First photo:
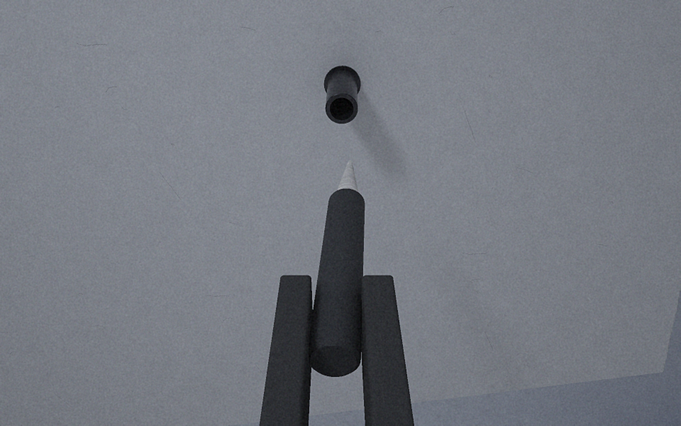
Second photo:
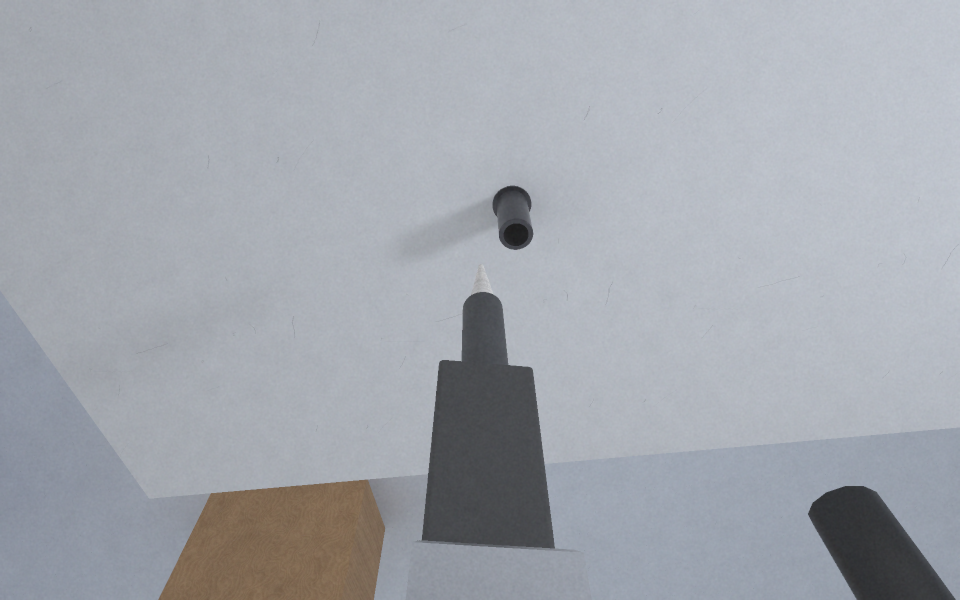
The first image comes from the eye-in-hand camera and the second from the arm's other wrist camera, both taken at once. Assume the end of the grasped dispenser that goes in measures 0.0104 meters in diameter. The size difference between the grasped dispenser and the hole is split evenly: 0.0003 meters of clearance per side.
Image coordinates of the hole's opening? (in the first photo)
[341, 109]
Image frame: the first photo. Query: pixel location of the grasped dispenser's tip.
[350, 162]
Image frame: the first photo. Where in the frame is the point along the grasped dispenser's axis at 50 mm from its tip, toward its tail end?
[344, 229]
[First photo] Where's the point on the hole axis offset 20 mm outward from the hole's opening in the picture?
[341, 127]
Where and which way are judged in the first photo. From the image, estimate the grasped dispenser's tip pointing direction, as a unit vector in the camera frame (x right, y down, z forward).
[0.06, -0.55, 0.84]
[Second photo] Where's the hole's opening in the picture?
[516, 234]
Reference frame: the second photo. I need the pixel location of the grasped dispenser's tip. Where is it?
[481, 266]
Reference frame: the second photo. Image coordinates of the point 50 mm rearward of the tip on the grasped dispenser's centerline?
[483, 336]
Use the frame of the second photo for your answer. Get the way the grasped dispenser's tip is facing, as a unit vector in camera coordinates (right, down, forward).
[-0.02, -0.50, 0.86]
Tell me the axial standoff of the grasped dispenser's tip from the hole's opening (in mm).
24.1 mm
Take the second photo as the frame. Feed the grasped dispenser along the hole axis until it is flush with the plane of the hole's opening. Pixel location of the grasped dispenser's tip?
[480, 239]
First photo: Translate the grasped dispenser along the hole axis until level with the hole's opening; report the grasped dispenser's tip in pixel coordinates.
[349, 138]
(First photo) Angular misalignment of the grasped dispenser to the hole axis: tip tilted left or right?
right
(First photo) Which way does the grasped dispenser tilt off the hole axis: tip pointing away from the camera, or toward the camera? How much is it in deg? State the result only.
0 degrees
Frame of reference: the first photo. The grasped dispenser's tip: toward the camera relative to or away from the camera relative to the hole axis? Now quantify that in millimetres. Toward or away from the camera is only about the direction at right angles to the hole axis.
away, 15.1 mm
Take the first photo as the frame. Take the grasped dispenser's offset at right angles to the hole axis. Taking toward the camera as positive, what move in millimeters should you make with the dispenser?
15.1 mm
